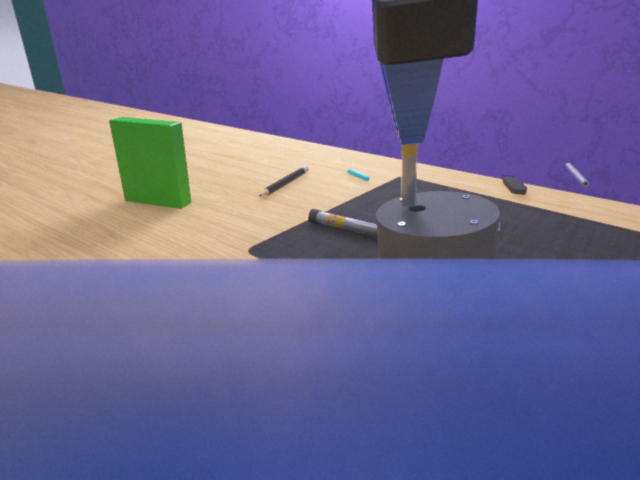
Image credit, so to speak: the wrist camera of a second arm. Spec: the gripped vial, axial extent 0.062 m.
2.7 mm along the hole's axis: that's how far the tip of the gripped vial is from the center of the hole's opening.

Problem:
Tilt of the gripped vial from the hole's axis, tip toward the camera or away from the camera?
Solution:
Toward
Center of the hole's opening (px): [417, 208]
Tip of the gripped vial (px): [408, 205]
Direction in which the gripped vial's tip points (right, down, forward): [0.05, 0.95, 0.31]
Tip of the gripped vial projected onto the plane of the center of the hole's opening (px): [408, 209]
